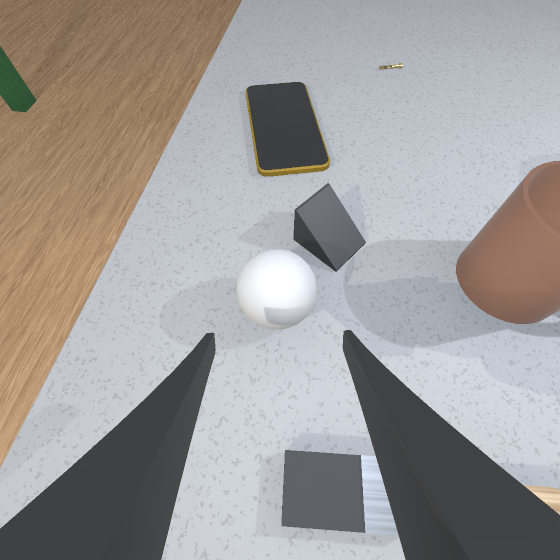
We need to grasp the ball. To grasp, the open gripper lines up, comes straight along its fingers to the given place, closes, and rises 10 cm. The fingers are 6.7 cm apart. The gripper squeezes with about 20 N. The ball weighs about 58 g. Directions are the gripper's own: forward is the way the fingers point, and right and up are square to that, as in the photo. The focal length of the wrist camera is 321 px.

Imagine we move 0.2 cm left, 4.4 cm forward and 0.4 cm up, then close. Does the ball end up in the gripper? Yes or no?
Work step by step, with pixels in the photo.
Open fingertips: [222, 300] and [326, 298]
Their height above the table: 4.3 cm
Way in: clear.
The fingers overlap it by 0.7 cm from their tips.
They meet a corner or a slope.
That's too steep for friction to hold.
Answer: No

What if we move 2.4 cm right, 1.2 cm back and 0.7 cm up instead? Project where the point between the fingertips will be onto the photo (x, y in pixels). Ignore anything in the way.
[329, 339]

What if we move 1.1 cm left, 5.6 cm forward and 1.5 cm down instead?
[263, 318]

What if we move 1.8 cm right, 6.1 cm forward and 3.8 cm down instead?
[303, 342]

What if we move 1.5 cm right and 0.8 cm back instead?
[308, 347]

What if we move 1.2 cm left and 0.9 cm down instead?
[256, 354]

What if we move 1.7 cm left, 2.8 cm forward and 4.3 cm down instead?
[252, 377]
